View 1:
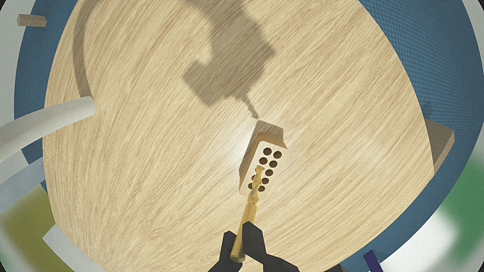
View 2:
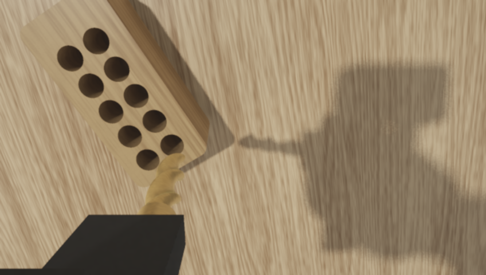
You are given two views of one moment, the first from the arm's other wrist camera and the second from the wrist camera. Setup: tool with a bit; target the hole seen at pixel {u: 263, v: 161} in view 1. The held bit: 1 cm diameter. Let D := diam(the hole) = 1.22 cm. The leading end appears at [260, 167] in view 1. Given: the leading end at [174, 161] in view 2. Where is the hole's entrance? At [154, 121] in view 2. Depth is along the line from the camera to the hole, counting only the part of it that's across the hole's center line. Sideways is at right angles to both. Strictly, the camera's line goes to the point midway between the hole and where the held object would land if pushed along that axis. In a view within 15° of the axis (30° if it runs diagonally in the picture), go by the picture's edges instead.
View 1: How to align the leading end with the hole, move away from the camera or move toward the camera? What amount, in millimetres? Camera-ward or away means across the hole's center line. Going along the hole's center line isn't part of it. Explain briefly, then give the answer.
View 1: leading end at [260, 167], hole at [263, 161]
View 2: leading end at [174, 161], hole at [154, 121]
Let g be the gap along the axis, d the offset away from view 1's camera, and s the offset to the right in view 1
s ≈ -4.2 mm
In view 1 it looks 6.8 mm out along the axis: 0.47 g + 0.88 d + 0.02 s = 6.8
In view 2 it looks 14.6 mm across the axis (right is positive): -1.0 d + 0.06 s = 14.6
Solving: g = 42.5 mm, d = -14.9 mm
So: Away, 14.9 mm
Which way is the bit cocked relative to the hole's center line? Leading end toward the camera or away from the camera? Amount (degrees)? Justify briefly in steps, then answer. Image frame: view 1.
Leading end at [260, 167]
50 mm back along its center line: [253, 197]
If it were straight, that would be at [264, 195]
The difference has a component of 1.0 px away from the camera
At about 0.86 px/mm, that's 1.0 / 0.86 = 1.2 mm
Its back end leans asin(1.2 / 50) = 1° that way, so its leading end points toward the camera
So: Toward, 1 degree
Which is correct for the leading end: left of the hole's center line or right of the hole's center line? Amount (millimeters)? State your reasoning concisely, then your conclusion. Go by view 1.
Leading end at [260, 167], hole at [263, 161]
Gap along the axis ≈ 43.0 mm
Pushed straight in, it lands at [258, 151]
Its miss has a component of 3.1 px left
Scale that way ≈ 0.73 px/mm
Offset = 3.1 / 0.73 = 4.2 mm
So: Left, 4.2 mm
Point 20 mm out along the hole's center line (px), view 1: [264, 168]
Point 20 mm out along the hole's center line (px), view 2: [146, 134]
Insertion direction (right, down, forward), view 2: [-0.04, -0.35, 0.94]
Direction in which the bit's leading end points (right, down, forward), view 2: [-0.11, -0.18, 0.98]
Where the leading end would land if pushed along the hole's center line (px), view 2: [185, 128]
